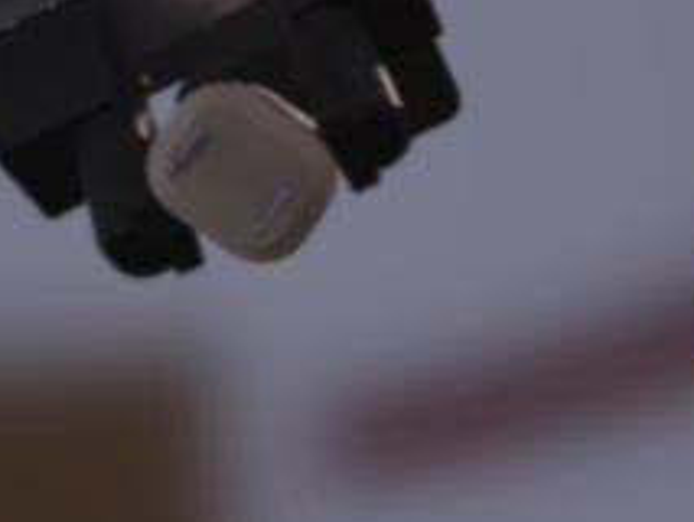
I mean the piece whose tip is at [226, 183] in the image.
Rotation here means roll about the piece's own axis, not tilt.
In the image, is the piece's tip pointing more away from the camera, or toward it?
toward
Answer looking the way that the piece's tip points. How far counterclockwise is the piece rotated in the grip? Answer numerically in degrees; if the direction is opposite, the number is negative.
-30
